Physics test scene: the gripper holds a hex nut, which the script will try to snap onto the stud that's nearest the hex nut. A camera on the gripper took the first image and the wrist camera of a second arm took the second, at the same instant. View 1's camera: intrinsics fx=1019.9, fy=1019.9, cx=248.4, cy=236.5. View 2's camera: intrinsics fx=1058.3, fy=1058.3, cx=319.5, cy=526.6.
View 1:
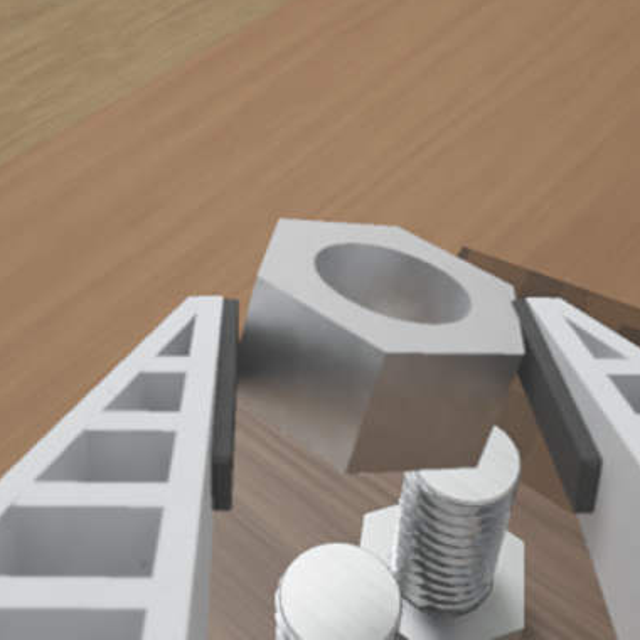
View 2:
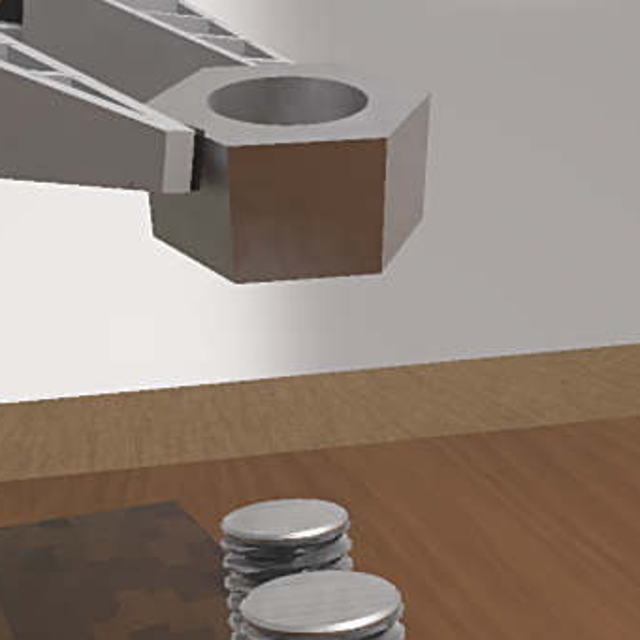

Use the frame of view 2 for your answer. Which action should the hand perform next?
Swing the hex nut's back end 3° left and 21° away from the camera, pivoting on its bottom. Shift the hex nut 0.4 cm left and 0.4 cm away from the camera. Then slide it straight on.
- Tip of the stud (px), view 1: [340, 596]
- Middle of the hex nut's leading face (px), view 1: [355, 393]
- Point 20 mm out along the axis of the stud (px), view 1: [347, 522]
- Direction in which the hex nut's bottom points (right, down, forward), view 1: [-0.23, 0.88, 0.40]
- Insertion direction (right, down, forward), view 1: [0.01, 0.75, 0.66]
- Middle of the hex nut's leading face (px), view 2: [289, 229]
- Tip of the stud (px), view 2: [284, 516]
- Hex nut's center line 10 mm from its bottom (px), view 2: [288, 155]
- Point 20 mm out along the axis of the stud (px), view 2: [273, 384]
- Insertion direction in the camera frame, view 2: [0.07, 0.95, 0.30]
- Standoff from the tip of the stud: 4.1 cm
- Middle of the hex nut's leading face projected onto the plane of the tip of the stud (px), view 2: [311, 521]
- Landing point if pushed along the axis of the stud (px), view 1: [338, 564]
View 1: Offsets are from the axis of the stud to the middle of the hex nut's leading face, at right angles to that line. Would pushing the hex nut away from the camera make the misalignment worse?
Yes
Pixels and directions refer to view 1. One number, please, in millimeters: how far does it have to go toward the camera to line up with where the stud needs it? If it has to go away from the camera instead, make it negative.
+5 mm
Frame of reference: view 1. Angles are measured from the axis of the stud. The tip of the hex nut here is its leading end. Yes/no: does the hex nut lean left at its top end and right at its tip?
no
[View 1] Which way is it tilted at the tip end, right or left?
left
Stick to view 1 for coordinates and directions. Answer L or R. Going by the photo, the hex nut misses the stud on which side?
L
